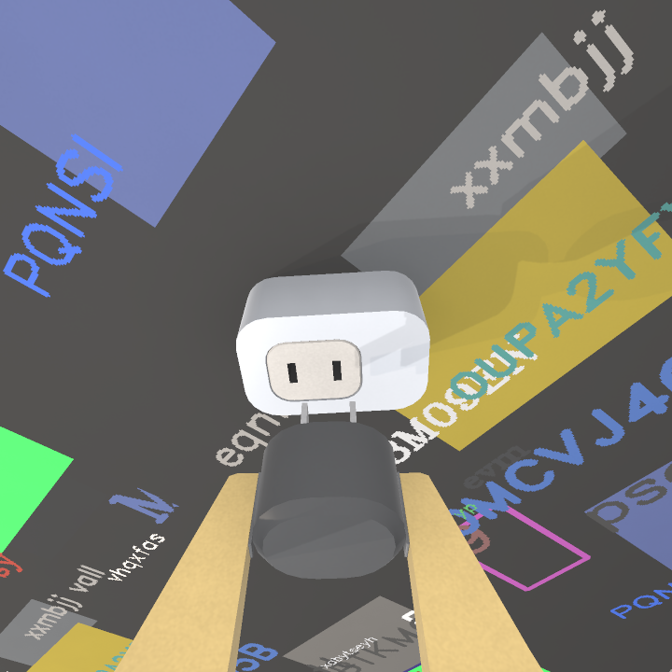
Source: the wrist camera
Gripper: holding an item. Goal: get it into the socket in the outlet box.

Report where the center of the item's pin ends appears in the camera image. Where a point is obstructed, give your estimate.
(329, 409)
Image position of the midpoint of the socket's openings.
(314, 371)
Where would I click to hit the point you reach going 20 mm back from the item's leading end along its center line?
(329, 467)
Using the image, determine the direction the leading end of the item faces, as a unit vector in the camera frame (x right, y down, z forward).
[-0.01, -0.55, 0.83]
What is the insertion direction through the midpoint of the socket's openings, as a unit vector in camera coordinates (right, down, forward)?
[-0.01, -0.56, 0.83]
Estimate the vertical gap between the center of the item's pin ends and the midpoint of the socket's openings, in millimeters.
11
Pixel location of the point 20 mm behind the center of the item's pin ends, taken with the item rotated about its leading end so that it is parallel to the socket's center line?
(328, 467)
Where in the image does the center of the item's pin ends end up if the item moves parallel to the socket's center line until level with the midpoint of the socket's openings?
(329, 382)
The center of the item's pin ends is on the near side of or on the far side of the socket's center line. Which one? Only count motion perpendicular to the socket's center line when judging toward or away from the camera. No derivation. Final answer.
Far side
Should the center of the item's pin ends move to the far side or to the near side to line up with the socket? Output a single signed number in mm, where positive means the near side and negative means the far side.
4
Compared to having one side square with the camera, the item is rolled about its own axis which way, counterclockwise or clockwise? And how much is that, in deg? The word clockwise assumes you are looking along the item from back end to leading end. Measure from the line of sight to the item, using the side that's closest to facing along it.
2° counterclockwise
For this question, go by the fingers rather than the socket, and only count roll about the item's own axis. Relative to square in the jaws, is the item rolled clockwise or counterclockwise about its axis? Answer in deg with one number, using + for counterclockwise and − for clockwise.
2
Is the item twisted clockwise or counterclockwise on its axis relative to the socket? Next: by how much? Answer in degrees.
2° clockwise
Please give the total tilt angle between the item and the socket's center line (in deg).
1
